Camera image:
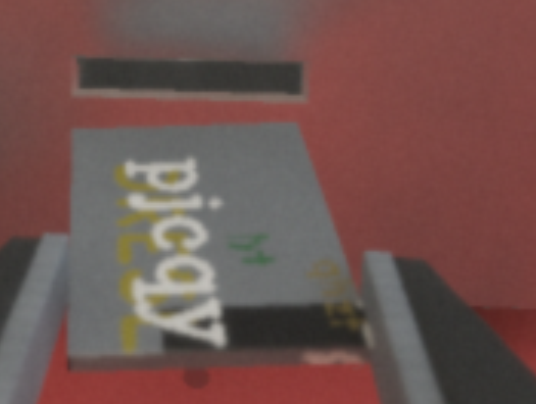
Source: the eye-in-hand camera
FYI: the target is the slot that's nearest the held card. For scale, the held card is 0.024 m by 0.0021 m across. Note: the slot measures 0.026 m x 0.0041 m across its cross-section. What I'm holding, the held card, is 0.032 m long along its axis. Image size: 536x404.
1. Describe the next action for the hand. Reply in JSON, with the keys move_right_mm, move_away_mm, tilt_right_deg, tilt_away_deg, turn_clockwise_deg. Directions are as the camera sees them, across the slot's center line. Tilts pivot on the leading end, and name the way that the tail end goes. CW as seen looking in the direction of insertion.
{"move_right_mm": -0.1, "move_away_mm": -1.4, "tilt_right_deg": -8, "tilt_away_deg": 0, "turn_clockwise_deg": -1}
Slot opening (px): (188, 79)
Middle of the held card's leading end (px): (184, 132)
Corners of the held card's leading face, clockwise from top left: (72, 128), (296, 120), (295, 137), (73, 144)
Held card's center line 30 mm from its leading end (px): (218, 340)
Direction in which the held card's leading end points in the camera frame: [-0.02, -0.46, 0.89]
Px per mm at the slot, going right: 8.7
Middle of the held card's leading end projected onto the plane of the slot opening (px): (188, 89)
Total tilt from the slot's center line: 8°
